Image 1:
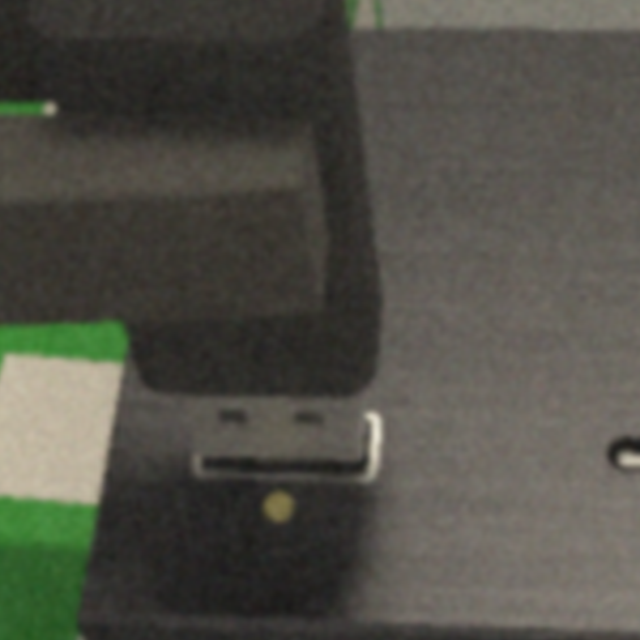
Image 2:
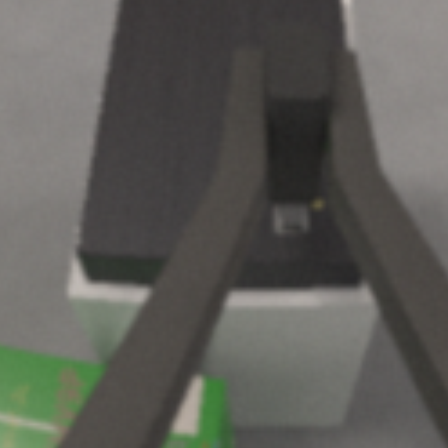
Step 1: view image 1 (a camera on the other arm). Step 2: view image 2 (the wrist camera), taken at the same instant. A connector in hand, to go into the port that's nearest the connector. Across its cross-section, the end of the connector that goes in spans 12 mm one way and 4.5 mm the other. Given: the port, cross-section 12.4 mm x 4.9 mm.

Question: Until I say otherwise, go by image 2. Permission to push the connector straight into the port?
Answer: Yes. It's lined up and straight, so slide it straight in.
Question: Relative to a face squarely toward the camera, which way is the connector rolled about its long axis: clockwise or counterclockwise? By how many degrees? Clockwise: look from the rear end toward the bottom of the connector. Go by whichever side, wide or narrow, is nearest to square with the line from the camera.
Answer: Counterclockwise, 3°
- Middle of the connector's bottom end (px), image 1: (283, 433)
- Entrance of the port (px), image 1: (287, 445)
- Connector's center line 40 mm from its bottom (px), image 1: (200, 54)
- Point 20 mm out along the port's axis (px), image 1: (251, 282)
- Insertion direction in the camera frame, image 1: [0.06, 0.58, 0.81]
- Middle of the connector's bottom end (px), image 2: (290, 201)
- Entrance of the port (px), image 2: (291, 204)
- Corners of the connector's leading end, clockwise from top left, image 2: (279, 177), (301, 176), (303, 226), (279, 227)
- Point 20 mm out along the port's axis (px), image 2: (293, 152)
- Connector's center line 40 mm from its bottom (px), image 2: (296, 83)
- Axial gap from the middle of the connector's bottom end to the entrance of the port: 1.5 mm
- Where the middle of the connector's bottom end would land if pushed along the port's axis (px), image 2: (290, 205)
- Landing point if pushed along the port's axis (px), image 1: (285, 444)
